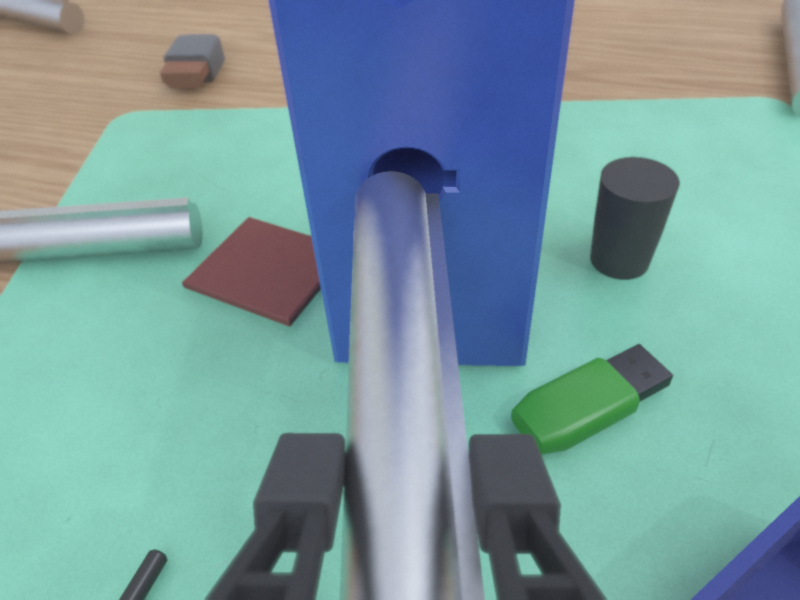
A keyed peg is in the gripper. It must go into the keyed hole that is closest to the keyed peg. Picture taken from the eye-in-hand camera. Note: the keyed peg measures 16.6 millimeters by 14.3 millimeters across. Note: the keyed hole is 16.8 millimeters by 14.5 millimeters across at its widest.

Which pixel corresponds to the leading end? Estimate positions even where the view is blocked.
(390, 202)
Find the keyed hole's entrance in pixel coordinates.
(407, 181)
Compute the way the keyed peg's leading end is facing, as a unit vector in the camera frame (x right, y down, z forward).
[-0.03, -0.69, 0.72]
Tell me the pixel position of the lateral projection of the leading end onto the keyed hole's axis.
(407, 190)
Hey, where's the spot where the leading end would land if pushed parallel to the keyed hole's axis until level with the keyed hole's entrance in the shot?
(391, 193)
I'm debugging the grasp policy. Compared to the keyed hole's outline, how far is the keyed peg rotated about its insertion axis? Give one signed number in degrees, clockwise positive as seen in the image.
2°
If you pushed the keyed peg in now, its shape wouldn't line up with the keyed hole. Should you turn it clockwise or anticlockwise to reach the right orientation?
Turn it anticlockwise.
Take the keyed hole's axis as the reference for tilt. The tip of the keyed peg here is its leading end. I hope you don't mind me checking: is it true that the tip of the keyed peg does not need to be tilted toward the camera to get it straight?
No
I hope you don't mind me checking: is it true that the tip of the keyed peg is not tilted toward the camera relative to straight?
Yes
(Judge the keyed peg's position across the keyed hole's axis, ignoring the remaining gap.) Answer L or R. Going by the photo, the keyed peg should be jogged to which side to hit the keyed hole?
R
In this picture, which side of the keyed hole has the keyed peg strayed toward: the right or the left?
It has strayed toward the left.
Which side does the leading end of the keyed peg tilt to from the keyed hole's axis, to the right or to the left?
Left
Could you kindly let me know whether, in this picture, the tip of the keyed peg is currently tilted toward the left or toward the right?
The tip is tilted toward the left.
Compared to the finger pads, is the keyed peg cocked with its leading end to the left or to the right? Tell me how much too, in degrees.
Left, 2°
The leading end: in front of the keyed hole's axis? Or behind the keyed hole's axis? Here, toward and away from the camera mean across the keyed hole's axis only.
Behind
